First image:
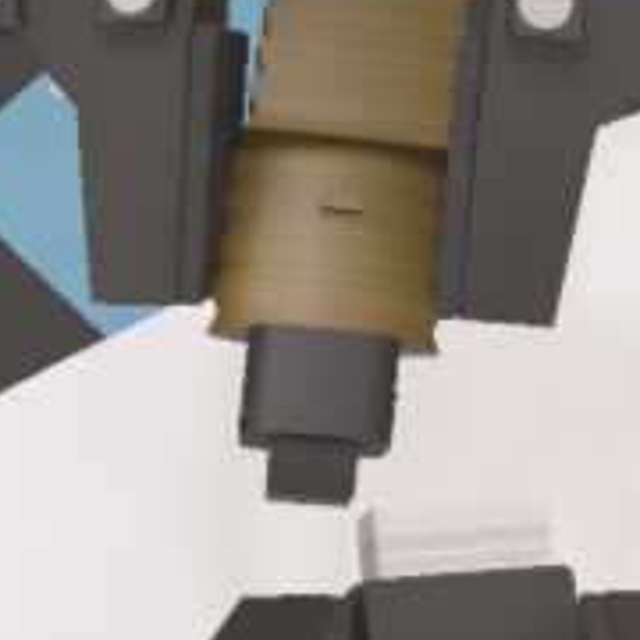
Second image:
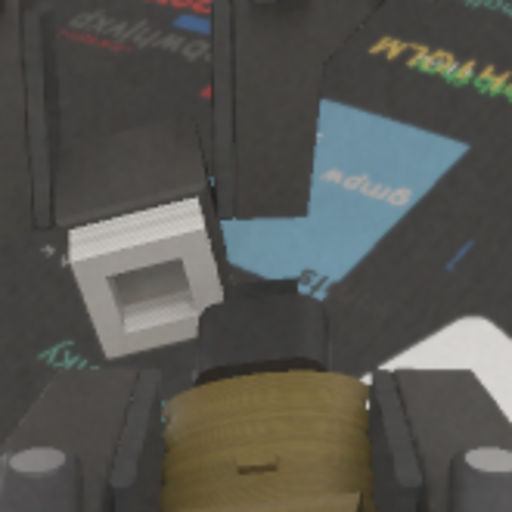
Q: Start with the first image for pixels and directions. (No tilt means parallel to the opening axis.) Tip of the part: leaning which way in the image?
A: Left
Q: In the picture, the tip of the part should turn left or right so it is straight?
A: right
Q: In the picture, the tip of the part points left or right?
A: left
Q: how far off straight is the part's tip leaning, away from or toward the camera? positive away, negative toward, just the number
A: -2°
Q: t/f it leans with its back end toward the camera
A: false
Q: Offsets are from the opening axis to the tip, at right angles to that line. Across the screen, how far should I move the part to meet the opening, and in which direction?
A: 13.2 mm to the right
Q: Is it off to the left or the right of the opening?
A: left
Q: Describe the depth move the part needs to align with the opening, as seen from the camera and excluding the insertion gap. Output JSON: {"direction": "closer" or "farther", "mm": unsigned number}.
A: {"direction": "closer", "mm": 2.5}
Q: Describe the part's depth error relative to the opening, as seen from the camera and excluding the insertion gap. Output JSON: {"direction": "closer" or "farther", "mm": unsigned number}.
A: {"direction": "farther", "mm": 2.5}
